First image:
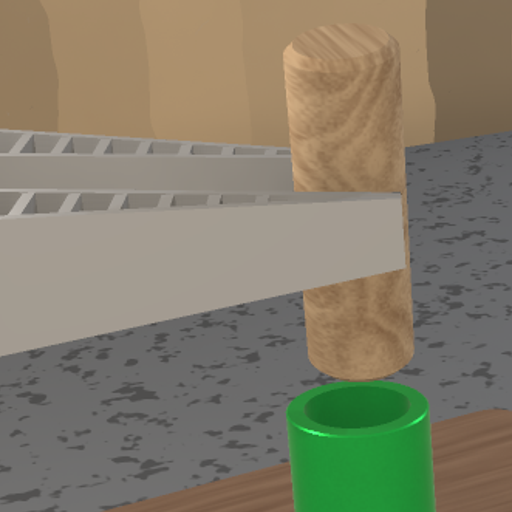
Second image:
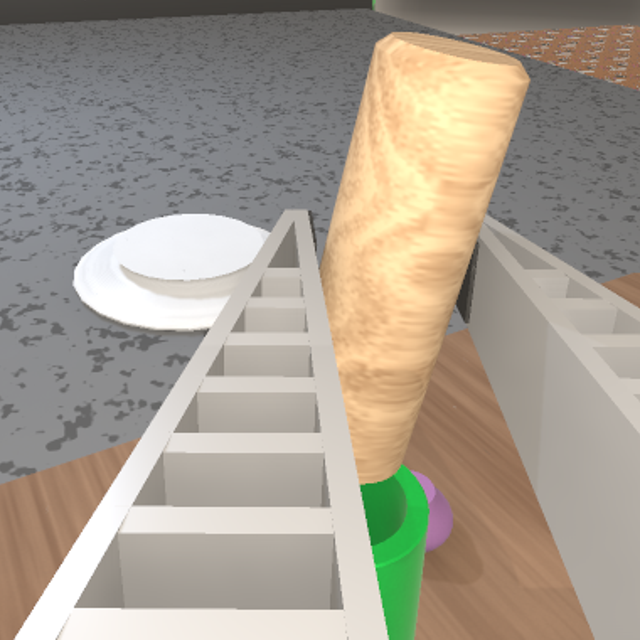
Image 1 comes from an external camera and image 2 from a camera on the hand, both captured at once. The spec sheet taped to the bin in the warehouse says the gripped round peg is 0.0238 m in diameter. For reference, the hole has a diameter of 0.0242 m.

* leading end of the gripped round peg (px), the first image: (361, 358)
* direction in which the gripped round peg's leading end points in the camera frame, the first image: [0.13, 0.88, 0.46]
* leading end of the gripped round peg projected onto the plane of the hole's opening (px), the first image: (364, 404)

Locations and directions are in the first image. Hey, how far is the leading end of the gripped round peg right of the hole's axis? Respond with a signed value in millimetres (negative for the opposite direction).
2

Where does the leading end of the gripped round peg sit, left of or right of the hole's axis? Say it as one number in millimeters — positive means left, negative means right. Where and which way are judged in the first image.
-2

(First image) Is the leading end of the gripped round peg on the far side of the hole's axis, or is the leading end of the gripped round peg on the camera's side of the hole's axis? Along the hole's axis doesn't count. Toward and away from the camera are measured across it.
far side
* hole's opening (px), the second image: (344, 497)
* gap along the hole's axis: 11 mm
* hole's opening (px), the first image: (356, 406)
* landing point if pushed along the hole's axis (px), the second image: (337, 490)
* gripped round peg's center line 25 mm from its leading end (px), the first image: (354, 262)
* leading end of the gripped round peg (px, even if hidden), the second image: (339, 445)
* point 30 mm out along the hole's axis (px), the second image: (352, 368)
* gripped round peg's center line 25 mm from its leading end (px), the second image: (371, 335)

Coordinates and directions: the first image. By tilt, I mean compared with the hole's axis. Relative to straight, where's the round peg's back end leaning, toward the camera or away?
It's leaning toward the camera.
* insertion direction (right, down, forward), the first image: [0.11, 0.95, 0.28]

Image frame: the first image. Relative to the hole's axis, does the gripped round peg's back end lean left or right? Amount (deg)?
right, 0.3°
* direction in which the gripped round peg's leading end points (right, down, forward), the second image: [-0.19, 0.91, 0.36]

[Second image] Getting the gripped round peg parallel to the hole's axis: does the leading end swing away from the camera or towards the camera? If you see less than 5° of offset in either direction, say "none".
none

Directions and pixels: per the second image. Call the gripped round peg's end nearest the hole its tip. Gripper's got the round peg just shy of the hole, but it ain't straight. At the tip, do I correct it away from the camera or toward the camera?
Away

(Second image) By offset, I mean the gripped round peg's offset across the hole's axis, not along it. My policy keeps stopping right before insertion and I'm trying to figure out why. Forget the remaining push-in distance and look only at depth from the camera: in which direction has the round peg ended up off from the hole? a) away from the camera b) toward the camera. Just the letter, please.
a

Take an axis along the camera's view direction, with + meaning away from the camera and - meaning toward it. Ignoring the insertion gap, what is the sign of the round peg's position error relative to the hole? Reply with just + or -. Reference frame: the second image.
+
